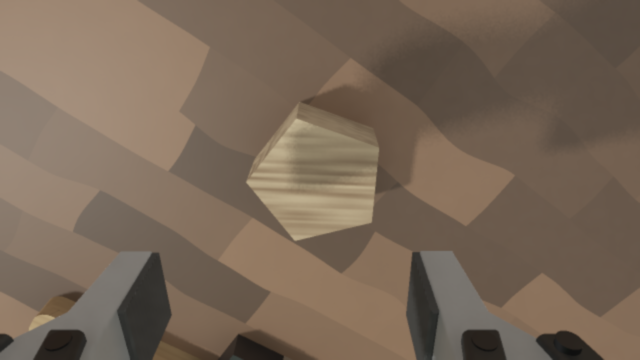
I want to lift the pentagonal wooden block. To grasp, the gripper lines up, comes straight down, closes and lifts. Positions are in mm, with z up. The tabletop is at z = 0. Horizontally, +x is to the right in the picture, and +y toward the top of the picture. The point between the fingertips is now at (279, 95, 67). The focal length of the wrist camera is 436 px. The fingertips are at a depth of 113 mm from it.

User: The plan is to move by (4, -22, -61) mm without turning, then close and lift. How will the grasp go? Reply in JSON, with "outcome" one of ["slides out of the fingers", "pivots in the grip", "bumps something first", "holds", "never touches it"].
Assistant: {"outcome": "slides out of the fingers"}

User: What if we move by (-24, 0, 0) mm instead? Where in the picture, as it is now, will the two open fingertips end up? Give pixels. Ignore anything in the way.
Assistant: (74, 283) and (315, 283)

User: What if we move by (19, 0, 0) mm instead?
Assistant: (240, 284) and (483, 284)
